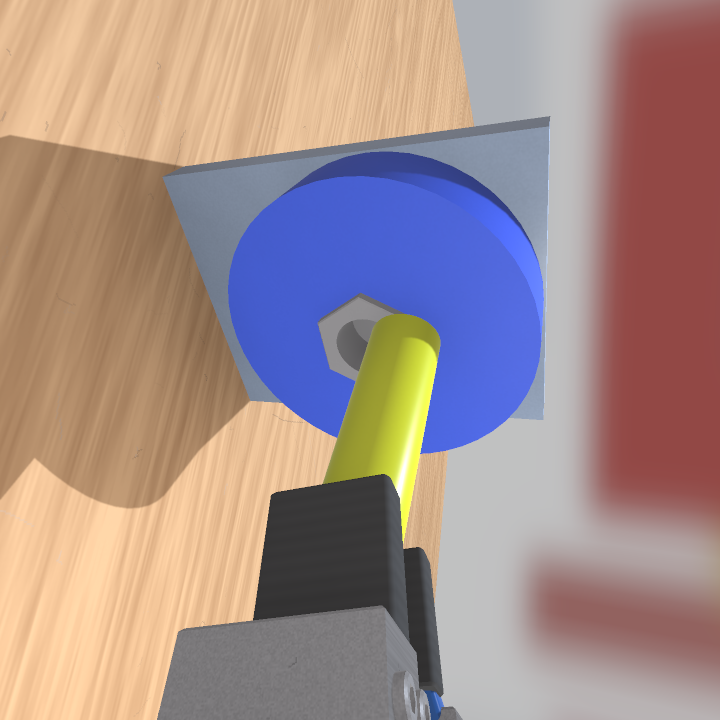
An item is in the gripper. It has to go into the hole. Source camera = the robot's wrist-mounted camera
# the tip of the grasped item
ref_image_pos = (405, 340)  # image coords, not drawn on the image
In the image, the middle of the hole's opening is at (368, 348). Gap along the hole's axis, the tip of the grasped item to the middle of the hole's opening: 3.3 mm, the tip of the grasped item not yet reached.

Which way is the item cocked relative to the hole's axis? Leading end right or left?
Left
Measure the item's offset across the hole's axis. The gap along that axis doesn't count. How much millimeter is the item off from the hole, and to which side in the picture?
9 mm to the right
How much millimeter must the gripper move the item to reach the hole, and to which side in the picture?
9 mm to the left
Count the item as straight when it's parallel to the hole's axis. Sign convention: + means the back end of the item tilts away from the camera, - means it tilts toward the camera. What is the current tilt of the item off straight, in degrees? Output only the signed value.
+8.6
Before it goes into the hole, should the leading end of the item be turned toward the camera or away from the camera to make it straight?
away
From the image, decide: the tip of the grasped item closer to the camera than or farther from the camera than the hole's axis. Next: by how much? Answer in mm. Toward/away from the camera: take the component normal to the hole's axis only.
Closer, 11 mm
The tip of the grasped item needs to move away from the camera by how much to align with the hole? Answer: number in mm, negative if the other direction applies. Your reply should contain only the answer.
11
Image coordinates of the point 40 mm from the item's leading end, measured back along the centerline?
(374, 463)
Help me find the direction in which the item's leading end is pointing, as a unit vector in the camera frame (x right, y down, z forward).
[0.24, -0.72, 0.65]
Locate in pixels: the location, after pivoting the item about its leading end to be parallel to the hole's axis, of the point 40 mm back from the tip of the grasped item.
(361, 440)
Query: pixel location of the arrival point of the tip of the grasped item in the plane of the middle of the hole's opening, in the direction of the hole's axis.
(408, 333)
